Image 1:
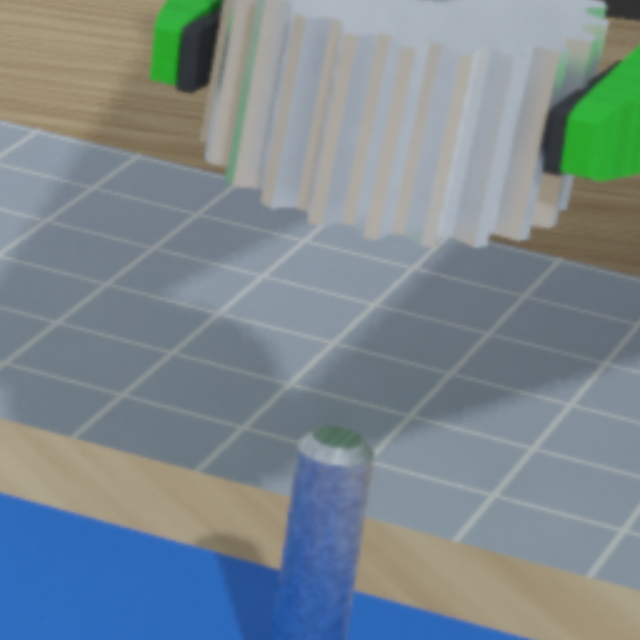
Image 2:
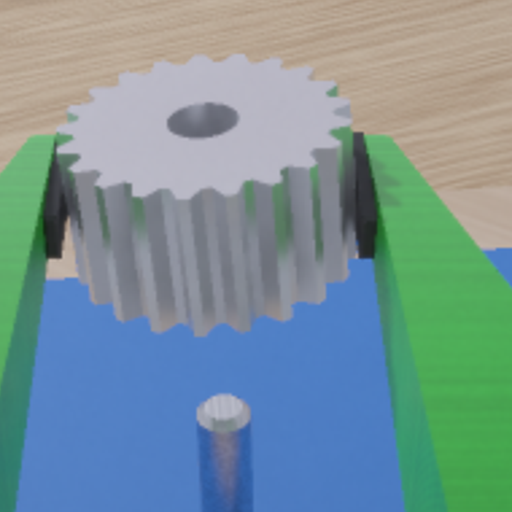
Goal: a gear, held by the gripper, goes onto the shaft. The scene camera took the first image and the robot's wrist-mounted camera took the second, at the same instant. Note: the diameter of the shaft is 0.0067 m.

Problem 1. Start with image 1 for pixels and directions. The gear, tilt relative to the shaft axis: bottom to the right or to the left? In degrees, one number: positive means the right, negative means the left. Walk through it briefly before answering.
Bottom at x=384, y=167
10 mm back along its center line: x=406, y=56
If it were straight, that would be at x=400, y=54
The difference has a component of 5.9 px to the right
At about 12.15 px/mm, that's 5.9 / 12.15 = 0.5 mm
Its upper end leans asin(0.5 / 10) = 3° that way, so its bottom points to the left
Final answer: -3

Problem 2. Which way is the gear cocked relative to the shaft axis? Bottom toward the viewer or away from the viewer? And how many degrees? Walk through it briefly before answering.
Bottom at x=384, y=167
10 mm back along its center line: x=406, y=56
If it were straight, that would be at x=400, y=54
The difference has a component of 1.5 px toward the viewer
At about 3.69 px/mm, that's 1.5 / 3.69 = 0.4 mm
Its upper end leans asin(0.4 / 10) = 2° that way, so its bottom points away from the viewer
Final answer: 2 deg away

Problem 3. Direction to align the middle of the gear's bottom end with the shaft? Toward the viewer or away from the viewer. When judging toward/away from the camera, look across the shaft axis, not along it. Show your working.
Image 1: bottom at x=384, y=167, shaft at x=337, y=437
Image 2: bottom at x=217, y=250, shaft at x=223, y=406
Let g be the gap along the axis, d the offset away from image 1's camera, and s the offset to the right in image 1
s ≈ 0.6 mm
In image 1 it looks 22.9 mm out along the axis: 0.91 g + 0.4 d = 22.9
In image 2 it looks 17.2 mm out along the axis: 0.75 g - 0.63 d - 0.21 s = 17.2
Solving: g = 24.5 mm, d = 1.6 mm
Final answer: toward
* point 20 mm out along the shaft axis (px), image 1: x=369, y=221
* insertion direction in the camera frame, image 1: [-0.10, 0.90, 0.42]
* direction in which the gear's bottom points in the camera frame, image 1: [-0.15, 0.87, 0.46]
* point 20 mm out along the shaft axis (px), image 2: x=218, y=272
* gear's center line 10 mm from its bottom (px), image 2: x=208, y=172
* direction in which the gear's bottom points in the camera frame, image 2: [0.09, 0.85, 0.52]
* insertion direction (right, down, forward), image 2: [0.03, 0.84, 0.54]
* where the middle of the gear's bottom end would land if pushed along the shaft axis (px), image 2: x=223, y=416
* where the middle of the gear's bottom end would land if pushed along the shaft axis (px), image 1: x=345, y=431

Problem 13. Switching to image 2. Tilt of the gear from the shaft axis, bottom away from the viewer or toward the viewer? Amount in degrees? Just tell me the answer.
1 deg toward
